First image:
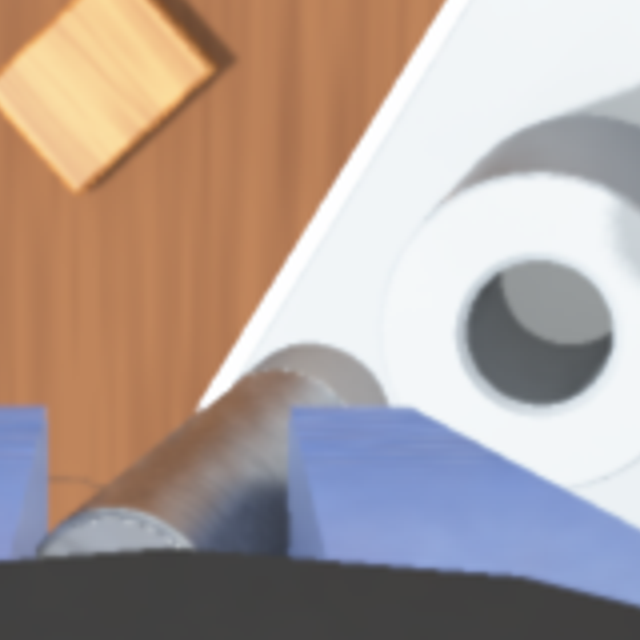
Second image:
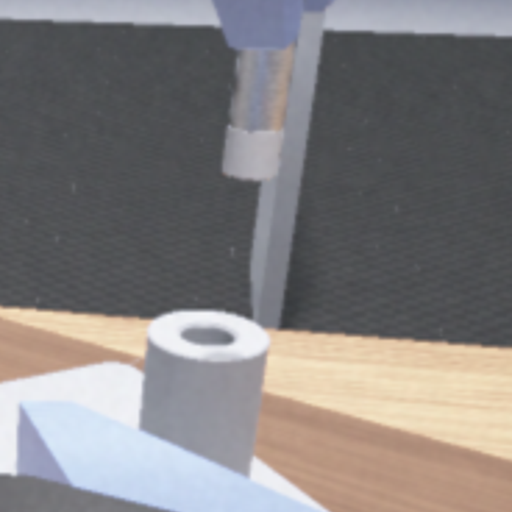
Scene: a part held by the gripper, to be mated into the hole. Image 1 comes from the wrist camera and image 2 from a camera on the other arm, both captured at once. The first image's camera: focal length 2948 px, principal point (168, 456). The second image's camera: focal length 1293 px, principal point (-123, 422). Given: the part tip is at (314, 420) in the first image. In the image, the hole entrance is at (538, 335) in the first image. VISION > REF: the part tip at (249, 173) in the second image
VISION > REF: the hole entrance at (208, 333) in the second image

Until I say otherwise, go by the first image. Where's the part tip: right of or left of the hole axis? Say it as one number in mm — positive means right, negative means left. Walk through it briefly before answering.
Tip at (314, 420), hole at (538, 335)
Gap along the axis ≈ 30.2 mm
Pushed straight in, it lands at (386, 330)
Its miss has a component of 152.7 px left
Scale that way ≈ 13.43 px/mm
Offset = 152.7 / 13.43 = 11.4 mm
So: -11.4
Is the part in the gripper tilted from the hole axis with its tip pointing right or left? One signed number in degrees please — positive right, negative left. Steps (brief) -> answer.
Tip at (314, 420)
30 mm back along its center line: (190, 538)
If it were straight, that would be at (218, 539)
The difference has a component of 28.2 px left
At about 17.67 px/mm, that's 28.2 / 17.67 = 1.6 mm
Its tail end leans asin(1.6 / 30) = 3° that way, so its tip points right
So: +3
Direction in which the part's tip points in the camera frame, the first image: [0.28, -0.23, 0.93]
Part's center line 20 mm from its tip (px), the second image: (264, 70)
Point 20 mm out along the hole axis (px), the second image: (219, 239)
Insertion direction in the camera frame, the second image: [0.01, 0.88, 0.47]
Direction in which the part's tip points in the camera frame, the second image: [-0.02, 0.90, 0.43]
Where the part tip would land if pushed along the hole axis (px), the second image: (230, 315)
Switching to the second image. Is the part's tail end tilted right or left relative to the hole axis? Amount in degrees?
Right, 1°
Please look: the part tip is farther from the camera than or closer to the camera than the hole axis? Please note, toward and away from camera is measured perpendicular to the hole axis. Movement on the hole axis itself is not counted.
Farther
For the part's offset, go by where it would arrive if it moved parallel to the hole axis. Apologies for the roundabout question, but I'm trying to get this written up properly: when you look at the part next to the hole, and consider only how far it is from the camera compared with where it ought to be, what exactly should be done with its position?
Move it closer to the camera
